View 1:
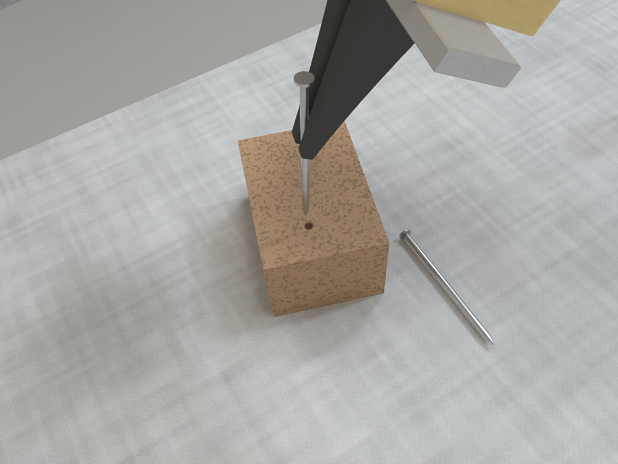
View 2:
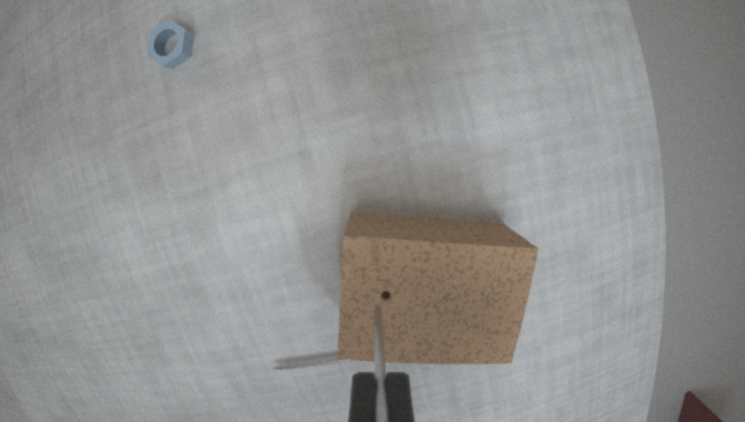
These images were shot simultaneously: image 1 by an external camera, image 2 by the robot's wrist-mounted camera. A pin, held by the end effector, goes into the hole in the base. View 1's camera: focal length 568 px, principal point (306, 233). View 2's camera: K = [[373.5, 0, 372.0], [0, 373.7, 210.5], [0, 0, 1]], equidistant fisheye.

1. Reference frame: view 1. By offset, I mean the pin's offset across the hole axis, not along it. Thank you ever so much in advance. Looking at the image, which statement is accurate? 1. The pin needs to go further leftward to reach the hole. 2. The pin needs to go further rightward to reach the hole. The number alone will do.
2
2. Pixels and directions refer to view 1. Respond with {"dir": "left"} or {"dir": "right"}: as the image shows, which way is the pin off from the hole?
{"dir": "left"}
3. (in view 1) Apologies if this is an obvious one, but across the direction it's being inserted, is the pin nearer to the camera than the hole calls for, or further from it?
nearer
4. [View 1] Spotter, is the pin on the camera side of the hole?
Yes
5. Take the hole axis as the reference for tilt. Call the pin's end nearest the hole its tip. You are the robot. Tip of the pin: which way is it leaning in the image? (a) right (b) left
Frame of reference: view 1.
b
